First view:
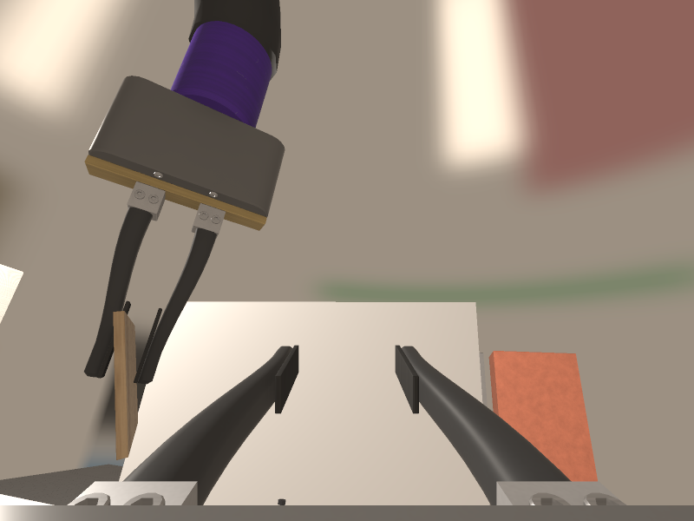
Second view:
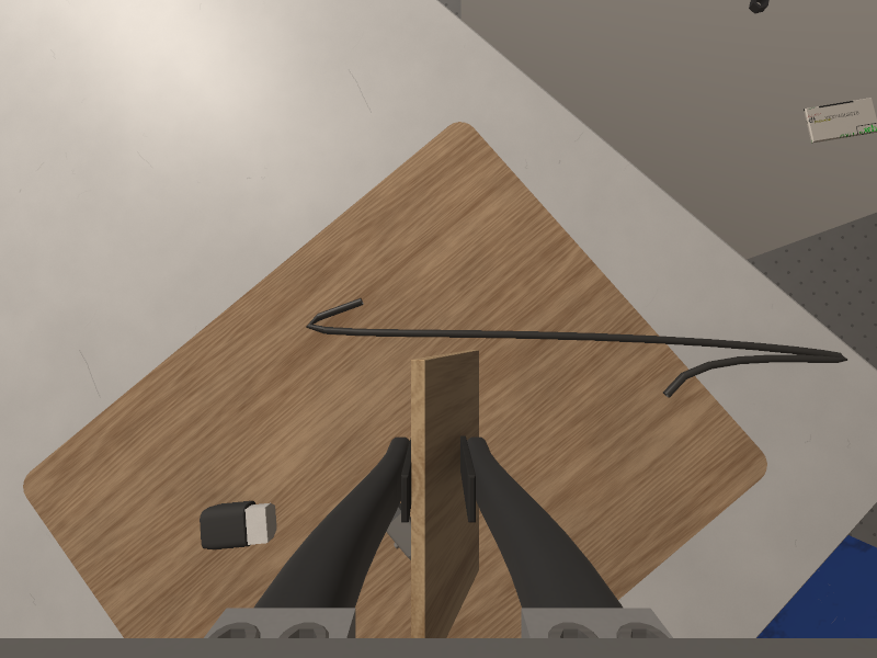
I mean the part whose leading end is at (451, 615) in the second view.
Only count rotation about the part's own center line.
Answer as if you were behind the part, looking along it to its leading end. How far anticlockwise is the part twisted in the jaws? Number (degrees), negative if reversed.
-19

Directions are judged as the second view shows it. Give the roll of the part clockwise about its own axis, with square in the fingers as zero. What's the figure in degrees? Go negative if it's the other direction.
19
